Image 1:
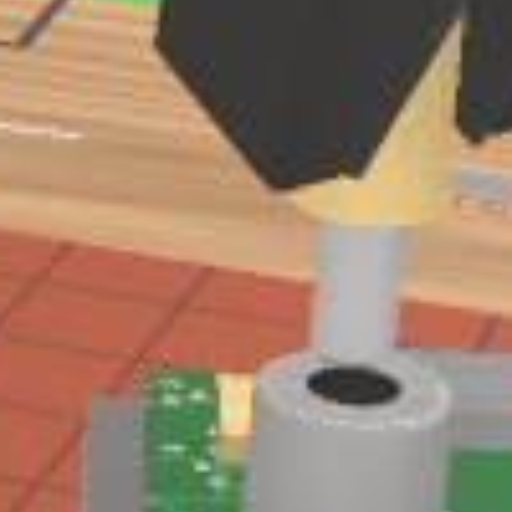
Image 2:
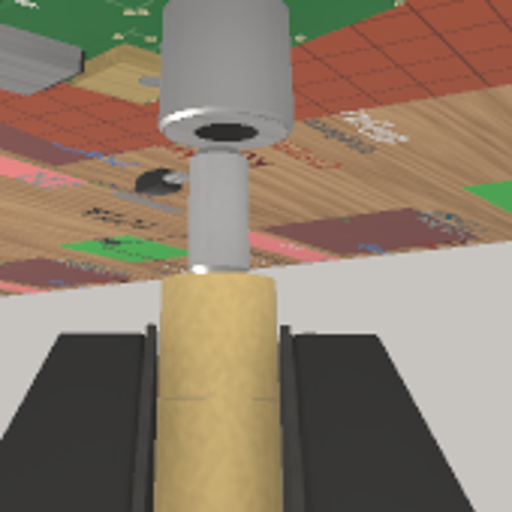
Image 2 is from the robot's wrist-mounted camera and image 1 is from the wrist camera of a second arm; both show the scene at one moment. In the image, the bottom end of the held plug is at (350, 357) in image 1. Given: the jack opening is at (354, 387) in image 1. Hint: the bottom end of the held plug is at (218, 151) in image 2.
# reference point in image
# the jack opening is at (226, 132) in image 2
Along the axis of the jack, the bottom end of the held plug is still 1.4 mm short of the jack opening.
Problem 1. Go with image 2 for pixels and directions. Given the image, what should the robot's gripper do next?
Shift the held plug 0.7 mm right and 1.2 mm toward the camera. Then push it straight in.
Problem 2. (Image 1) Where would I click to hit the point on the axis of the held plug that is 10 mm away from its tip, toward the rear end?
(364, 212)
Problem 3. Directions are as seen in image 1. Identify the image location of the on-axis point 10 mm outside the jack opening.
(368, 241)
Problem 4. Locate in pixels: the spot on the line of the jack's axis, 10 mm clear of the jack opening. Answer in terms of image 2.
(226, 248)
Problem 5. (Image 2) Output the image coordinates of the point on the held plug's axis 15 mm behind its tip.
(218, 334)
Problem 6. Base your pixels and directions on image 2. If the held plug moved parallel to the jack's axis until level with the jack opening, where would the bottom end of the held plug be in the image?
(218, 136)
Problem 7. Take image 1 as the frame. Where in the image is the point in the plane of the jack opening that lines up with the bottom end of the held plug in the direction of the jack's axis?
(348, 377)
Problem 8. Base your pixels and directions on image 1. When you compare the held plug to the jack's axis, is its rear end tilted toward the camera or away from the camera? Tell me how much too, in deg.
0°
